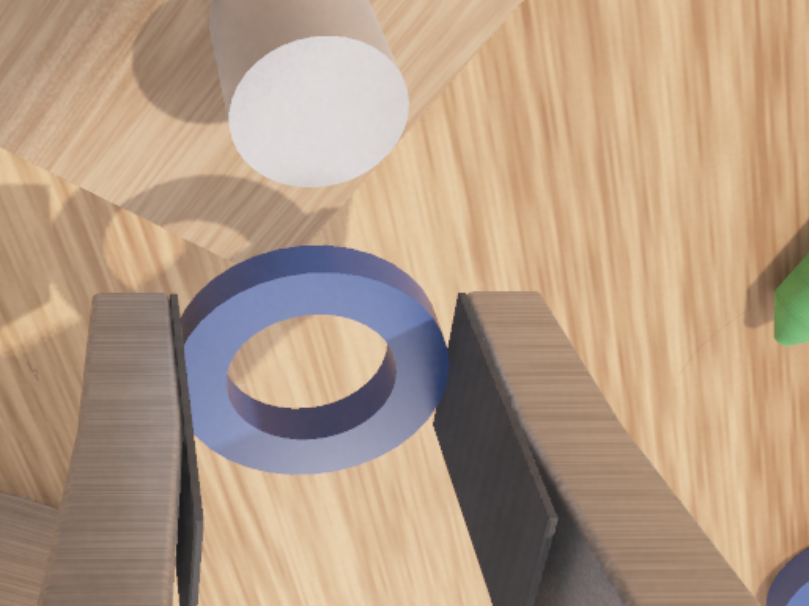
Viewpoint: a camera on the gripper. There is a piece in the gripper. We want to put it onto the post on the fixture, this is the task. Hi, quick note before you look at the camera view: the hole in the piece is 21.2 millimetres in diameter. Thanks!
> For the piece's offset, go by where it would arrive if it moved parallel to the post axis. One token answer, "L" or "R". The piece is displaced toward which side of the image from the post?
L

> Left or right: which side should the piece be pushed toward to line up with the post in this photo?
right

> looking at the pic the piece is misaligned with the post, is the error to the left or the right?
to the left

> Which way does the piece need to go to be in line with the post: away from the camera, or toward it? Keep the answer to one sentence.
It needs to go toward the camera.
